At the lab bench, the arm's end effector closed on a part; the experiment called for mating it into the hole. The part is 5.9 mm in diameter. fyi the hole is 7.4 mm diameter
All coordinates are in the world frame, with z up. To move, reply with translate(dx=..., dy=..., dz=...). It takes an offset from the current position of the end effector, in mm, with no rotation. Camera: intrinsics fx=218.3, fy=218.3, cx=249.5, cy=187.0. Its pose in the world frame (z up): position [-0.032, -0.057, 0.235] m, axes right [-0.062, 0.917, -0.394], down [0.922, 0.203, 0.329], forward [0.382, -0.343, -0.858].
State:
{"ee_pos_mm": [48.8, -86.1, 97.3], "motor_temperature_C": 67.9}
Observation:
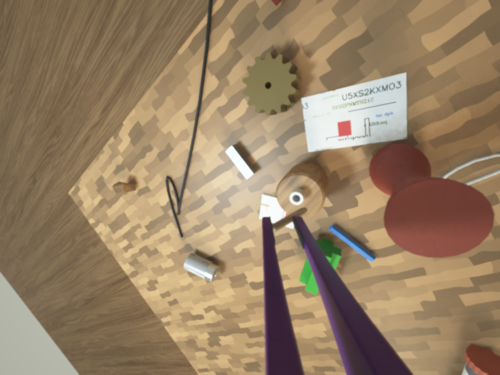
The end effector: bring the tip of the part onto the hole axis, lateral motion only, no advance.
translate(dx=2.2, dy=-11.8, dz=0.0)
